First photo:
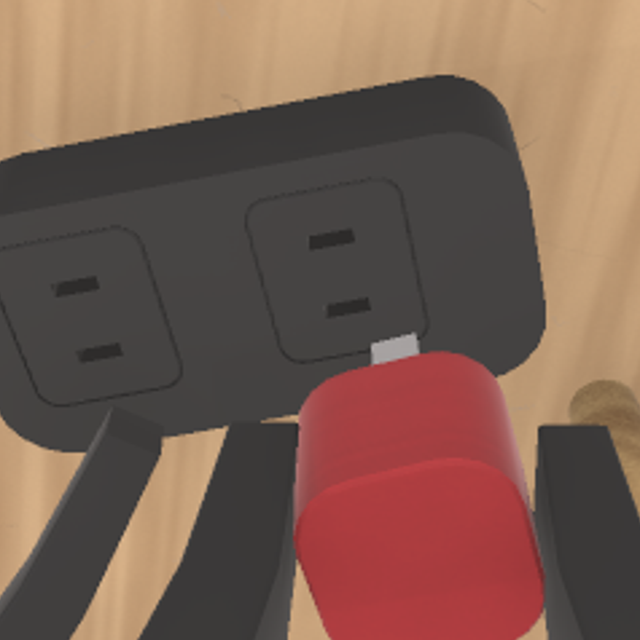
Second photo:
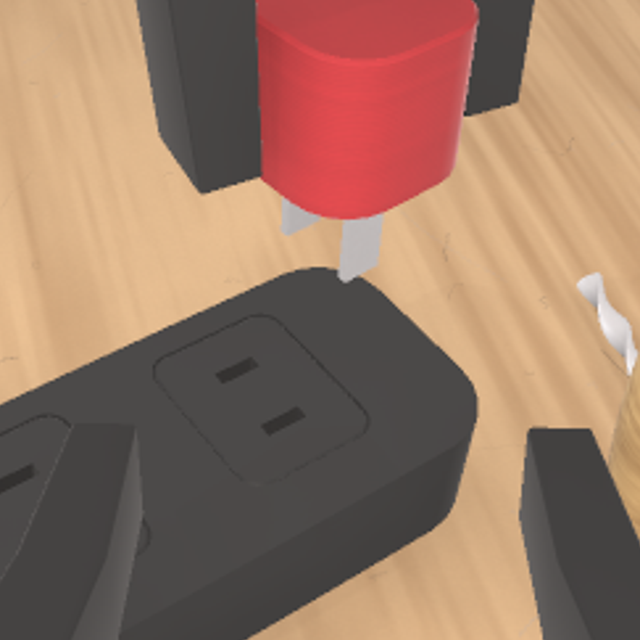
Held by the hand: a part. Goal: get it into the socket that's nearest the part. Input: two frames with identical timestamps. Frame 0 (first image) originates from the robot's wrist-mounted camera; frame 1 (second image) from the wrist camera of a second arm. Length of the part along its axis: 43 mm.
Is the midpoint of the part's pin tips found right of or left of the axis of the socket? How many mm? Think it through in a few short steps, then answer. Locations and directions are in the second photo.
Tip at (328, 249), socket at (259, 395)
Gap along the axis ≈ 28.8 mm
Pushed straight in, it lands at (312, 382)
Its miss has a component of 51.2 px right
Scale that way ≈ 6.25 px/mm
Offset = 51.2 / 6.25 = 8.2 mm
=> Right, 8.2 mm
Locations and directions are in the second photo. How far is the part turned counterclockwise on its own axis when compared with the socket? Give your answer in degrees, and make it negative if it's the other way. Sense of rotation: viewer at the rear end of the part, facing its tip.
+4
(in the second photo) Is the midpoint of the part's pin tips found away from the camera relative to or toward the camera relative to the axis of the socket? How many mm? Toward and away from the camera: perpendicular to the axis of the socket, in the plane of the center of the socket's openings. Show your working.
The second photo: tip at (328, 249), socket at (259, 395)
The first photo: tip at (406, 378), socket at (339, 274)
Let g be the gap along the axis, d the offset away from the second photo's camera, and s the offset to the right in the second photo
s ≈ 8.2 mm
In the second photo it looks 21.8 mm out along the axis: 0.66 g + 0.75 d - 0.02 s = 21.8
In the first photo it looks 15.0 mm out along the axis: 0.5 g - 0.75 d + 0.43 s = 15.0
Solving: g = 28.8 mm, d = 3.9 mm
=> Away, 3.9 mm
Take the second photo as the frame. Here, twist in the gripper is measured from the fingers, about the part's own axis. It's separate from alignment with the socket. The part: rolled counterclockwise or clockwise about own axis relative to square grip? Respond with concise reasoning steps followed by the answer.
Across its tip, its midline runs from (312, 258) to (344, 241)
Square in the fingers, that would run from (309, 255) to (347, 244)
So it's rolled about 15° counterclockwise
=> Counterclockwise
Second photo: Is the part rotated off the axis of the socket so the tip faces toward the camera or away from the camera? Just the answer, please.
Toward
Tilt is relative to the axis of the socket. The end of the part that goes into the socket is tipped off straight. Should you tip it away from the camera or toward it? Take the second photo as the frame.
away
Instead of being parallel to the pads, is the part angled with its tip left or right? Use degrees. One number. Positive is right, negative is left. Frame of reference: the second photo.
-3
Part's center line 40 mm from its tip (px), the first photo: (421, 557)
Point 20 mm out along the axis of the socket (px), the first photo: (341, 342)
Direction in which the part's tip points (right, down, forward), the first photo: [-0.05, -0.52, 0.85]
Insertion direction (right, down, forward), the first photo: [-0.06, -0.56, 0.83]
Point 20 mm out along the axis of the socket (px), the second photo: (266, 305)
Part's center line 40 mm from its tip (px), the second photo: (348, 12)
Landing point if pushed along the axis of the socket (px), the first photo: (396, 277)
